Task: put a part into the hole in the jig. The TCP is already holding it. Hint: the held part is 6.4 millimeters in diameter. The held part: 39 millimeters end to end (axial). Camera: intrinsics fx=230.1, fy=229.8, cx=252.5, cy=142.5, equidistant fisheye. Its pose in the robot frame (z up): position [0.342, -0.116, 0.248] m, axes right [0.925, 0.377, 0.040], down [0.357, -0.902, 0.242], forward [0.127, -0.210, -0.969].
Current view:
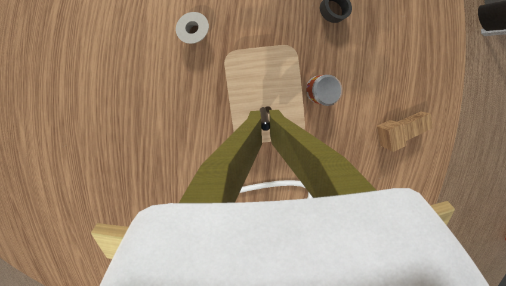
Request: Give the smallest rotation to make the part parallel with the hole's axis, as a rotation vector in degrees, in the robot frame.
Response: [-11, -2, 0]
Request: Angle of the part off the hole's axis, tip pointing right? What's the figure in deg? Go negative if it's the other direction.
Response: +2
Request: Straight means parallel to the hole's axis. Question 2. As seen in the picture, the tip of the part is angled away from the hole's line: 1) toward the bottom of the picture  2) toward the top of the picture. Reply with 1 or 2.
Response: 2
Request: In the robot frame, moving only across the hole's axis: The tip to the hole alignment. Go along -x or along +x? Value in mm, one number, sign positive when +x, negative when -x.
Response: +3.9
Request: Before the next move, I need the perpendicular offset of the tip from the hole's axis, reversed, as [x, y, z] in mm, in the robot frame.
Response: [3.9, 1.8, 0.0]
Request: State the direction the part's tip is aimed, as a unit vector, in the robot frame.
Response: [-0.04, 0.19, -0.98]
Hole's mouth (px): (267, 110)
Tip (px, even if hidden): (263, 110)
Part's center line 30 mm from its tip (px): (265, 122)
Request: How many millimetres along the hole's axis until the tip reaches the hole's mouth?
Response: Can't tell exactly from nearly end-on: about 0 to 15 mm. A look from the side would settle it.
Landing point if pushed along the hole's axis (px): (262, 110)
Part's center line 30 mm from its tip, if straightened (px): (266, 114)
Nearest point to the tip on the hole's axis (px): (268, 110)
